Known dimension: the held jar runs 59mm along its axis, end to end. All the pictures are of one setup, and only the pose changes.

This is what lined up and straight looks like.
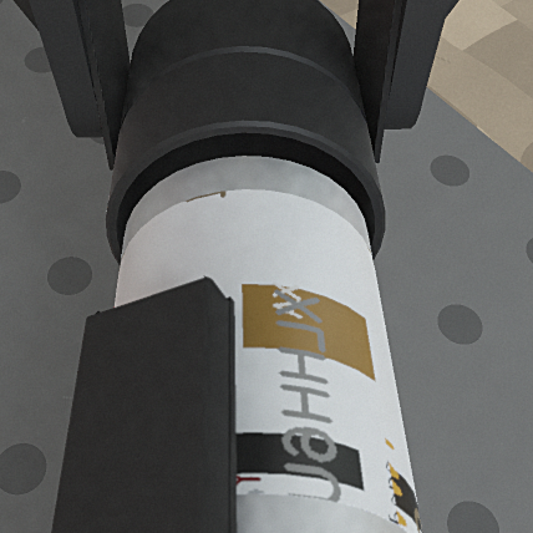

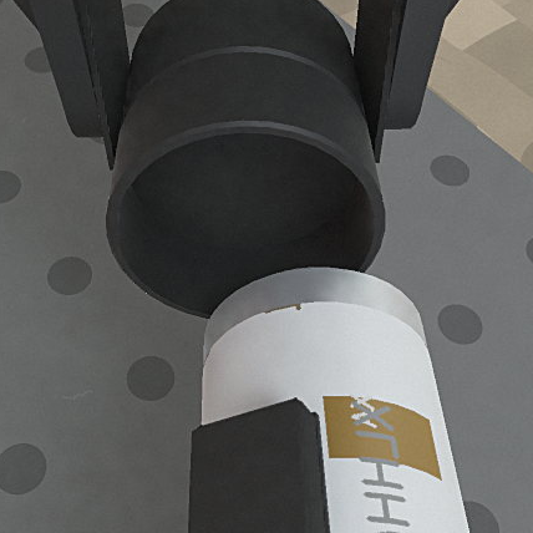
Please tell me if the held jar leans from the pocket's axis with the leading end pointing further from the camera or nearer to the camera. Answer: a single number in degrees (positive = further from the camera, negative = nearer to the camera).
0.0
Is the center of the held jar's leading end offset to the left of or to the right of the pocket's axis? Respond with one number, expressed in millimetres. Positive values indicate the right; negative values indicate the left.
7
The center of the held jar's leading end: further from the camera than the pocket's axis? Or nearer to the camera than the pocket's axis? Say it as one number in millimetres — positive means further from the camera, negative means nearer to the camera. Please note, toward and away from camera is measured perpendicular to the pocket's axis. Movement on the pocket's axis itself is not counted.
16
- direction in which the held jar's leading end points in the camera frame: [0.01, -0.69, 0.72]

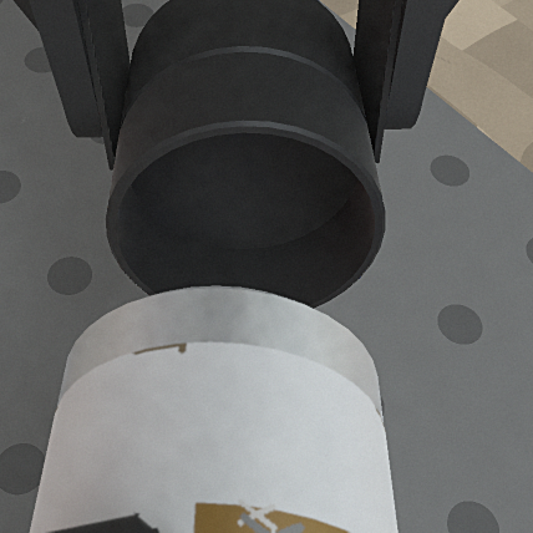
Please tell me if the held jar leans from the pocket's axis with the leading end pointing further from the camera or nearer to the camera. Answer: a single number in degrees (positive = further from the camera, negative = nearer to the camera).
-0.3
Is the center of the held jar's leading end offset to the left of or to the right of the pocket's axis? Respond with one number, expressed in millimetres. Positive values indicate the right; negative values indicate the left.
-2
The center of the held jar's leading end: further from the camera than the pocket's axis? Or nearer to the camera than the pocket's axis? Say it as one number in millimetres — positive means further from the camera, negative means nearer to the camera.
-5
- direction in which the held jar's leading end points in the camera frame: [0.04, -0.70, 0.72]
